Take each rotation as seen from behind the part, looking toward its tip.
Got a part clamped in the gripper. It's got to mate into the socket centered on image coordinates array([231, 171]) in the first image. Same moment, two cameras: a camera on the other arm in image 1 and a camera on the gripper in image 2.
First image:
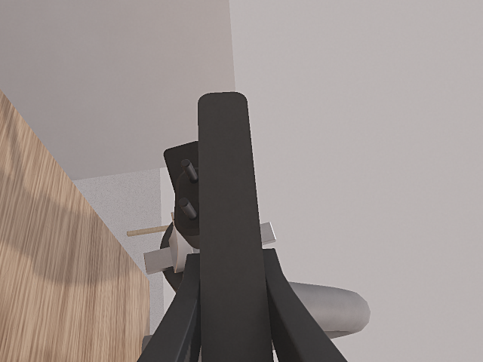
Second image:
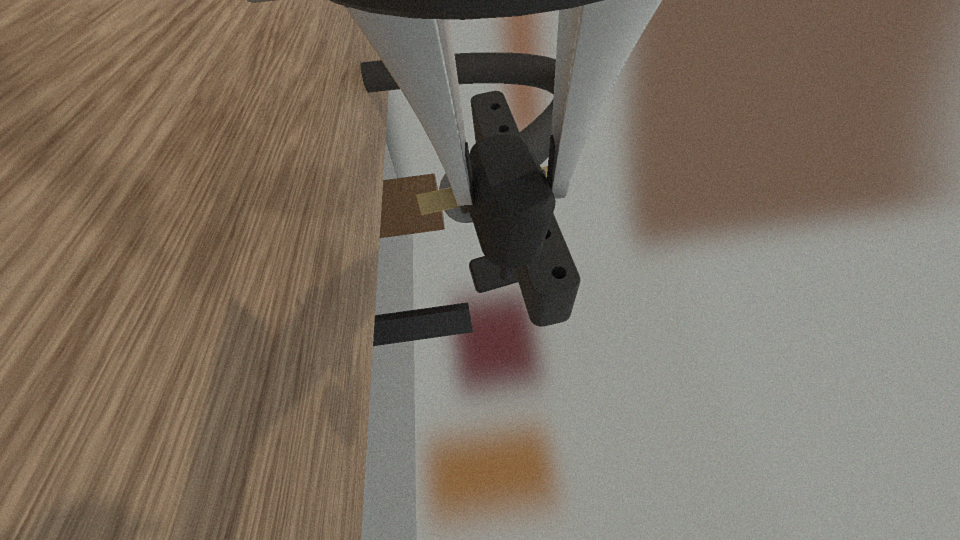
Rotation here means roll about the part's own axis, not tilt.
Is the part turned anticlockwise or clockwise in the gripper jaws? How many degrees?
anticlockwise, 14°
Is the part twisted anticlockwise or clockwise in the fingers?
anticlockwise
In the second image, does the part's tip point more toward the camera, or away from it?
away
